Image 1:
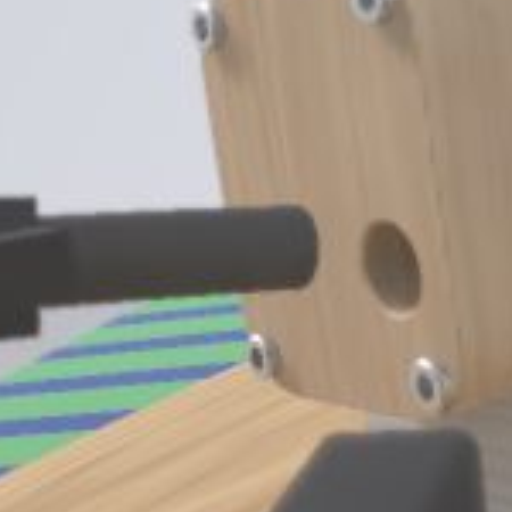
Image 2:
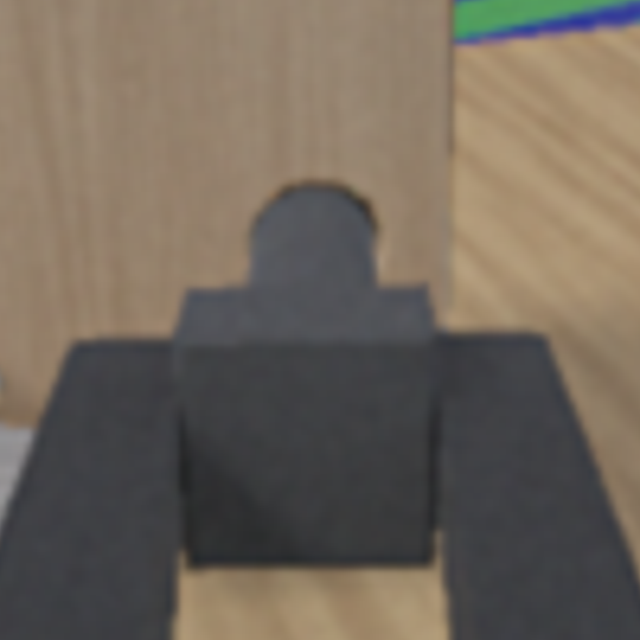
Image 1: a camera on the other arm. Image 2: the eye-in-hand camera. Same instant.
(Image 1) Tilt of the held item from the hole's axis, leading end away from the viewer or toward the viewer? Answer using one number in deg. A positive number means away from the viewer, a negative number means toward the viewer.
1
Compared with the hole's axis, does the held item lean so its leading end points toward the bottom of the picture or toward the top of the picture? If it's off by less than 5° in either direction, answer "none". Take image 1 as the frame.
Down
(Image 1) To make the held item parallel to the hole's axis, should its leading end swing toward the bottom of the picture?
No
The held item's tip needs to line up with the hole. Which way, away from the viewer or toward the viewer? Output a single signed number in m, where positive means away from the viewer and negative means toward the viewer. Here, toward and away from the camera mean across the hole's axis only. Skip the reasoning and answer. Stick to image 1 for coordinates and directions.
0.001
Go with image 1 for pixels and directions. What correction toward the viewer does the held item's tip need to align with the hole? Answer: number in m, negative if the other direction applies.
-0.001
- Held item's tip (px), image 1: (296, 247)
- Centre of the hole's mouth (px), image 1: (389, 269)
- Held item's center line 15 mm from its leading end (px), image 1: (179, 253)
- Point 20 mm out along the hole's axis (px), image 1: (247, 312)
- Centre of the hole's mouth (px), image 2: (317, 243)
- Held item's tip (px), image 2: (313, 246)
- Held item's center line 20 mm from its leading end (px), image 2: (311, 323)
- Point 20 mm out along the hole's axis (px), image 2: (319, 356)
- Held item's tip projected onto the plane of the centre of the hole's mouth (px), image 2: (313, 185)
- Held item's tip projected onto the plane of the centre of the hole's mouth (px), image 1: (381, 224)
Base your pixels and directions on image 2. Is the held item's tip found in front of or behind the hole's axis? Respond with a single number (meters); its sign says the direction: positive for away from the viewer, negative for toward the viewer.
-0.005
